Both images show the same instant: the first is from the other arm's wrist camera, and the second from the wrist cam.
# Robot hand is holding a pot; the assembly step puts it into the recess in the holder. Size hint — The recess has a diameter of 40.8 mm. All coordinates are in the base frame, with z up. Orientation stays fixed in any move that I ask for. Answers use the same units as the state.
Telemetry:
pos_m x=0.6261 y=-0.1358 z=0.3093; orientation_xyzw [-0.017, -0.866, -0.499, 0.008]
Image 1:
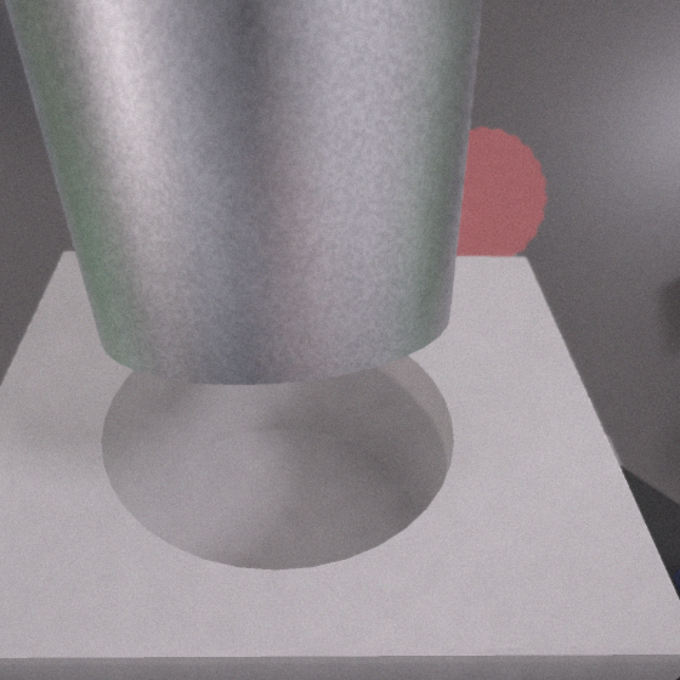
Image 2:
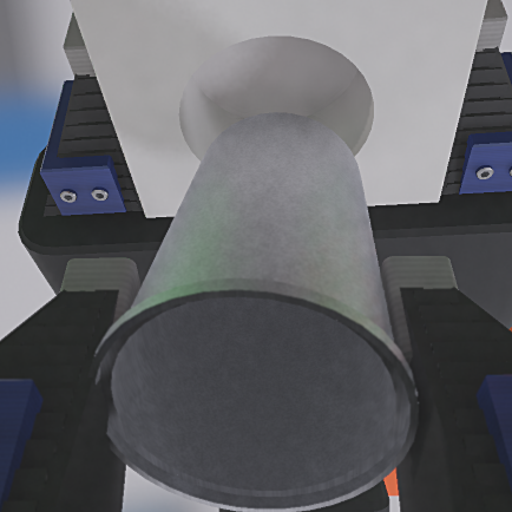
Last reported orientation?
[-0.017, -0.866, -0.499, 0.008]
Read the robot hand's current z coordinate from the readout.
0.3093 m
